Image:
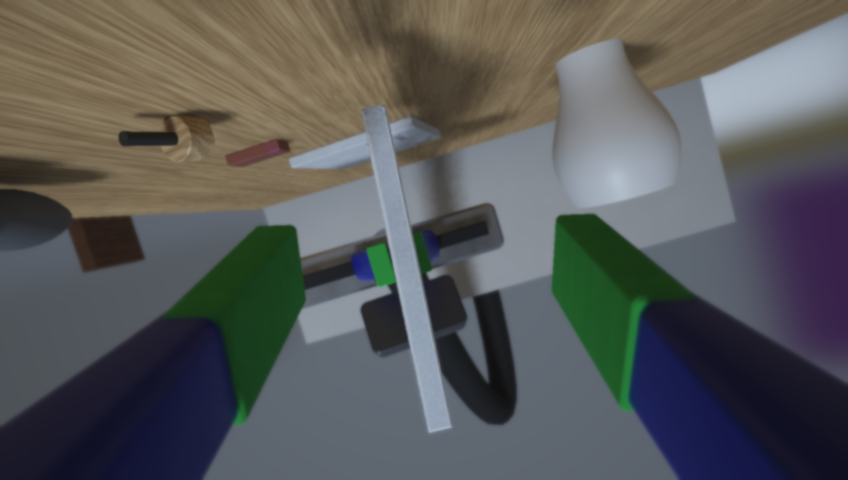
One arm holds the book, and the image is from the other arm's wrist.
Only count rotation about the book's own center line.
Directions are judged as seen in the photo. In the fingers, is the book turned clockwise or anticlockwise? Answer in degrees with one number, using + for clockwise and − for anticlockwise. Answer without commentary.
5
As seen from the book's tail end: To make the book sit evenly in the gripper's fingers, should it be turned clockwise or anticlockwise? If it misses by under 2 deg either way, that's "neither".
Clockwise
